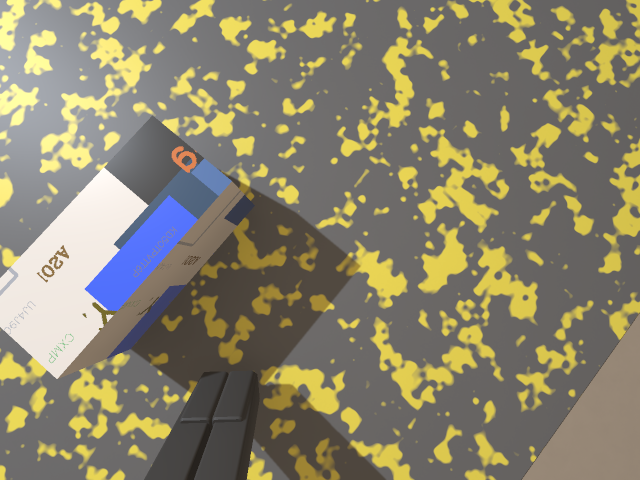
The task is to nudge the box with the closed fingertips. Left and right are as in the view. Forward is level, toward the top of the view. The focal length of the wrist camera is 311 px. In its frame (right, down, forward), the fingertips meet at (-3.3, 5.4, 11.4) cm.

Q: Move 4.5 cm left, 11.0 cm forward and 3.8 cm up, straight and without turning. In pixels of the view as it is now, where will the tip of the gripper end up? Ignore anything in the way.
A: (44, 30)

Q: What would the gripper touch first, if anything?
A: The box

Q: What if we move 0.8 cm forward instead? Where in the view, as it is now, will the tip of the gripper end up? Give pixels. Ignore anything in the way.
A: (231, 364)

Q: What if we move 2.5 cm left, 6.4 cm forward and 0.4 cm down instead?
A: (175, 216)

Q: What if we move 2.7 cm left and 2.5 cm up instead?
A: (113, 419)
